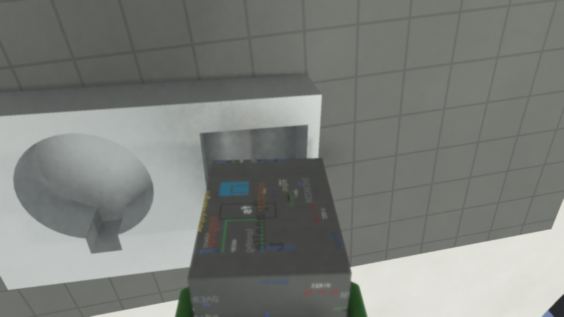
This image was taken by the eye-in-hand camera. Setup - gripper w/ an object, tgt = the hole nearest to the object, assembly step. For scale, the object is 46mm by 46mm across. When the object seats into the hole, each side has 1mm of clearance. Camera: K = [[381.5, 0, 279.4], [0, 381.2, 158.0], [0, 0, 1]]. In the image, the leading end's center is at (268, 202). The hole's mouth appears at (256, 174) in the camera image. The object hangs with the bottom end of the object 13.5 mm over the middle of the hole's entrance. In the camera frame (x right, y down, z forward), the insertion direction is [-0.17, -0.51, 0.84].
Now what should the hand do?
Tilt the object's rear end 7° right, pivoting on its leading end. Shift the object 2.5 mm left and 7.2 mm towards the camera. Then push it straight in.
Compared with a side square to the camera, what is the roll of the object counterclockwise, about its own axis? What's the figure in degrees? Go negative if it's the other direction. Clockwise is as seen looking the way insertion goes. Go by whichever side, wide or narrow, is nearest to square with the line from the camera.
0
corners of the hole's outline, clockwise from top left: (199, 133), (308, 124), (304, 208), (210, 219)
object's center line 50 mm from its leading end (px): (270, 293)
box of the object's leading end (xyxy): [212, 157, 322, 241]
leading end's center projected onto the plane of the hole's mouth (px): (264, 185)
